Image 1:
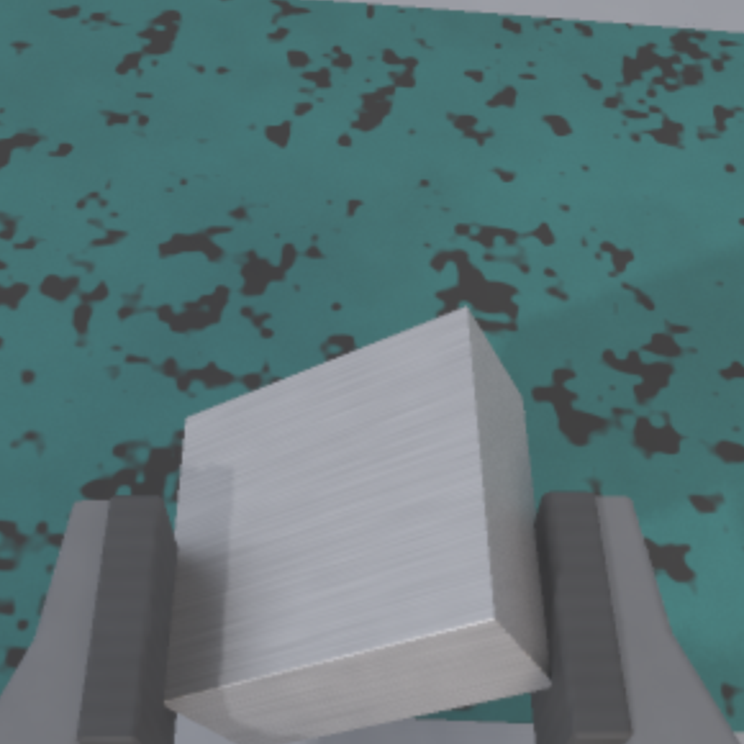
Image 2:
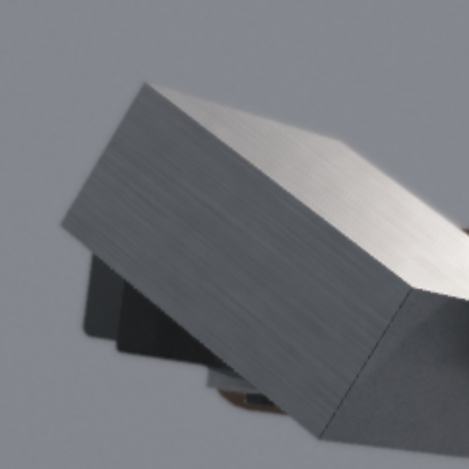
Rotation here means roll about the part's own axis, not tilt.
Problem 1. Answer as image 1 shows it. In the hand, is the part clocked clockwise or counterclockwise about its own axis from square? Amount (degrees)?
29° counterclockwise
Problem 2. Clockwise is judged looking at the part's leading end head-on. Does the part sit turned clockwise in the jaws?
yes
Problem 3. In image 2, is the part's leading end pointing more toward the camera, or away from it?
toward
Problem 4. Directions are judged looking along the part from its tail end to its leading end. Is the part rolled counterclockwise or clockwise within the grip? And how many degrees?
29° counterclockwise
